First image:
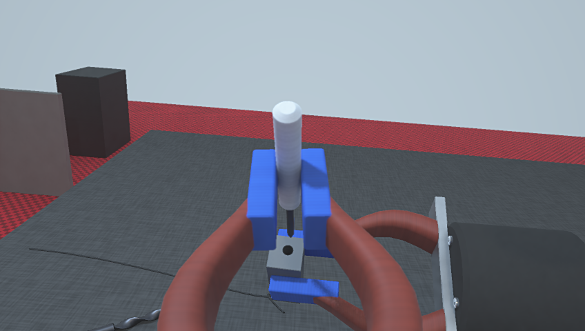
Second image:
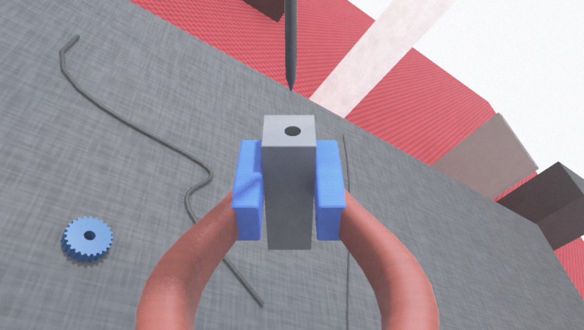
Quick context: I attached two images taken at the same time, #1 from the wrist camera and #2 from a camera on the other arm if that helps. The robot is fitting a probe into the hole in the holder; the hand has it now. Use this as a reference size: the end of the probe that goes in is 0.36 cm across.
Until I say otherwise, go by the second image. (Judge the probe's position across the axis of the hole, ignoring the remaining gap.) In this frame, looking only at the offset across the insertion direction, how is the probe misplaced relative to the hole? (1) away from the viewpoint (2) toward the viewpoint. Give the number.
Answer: 2
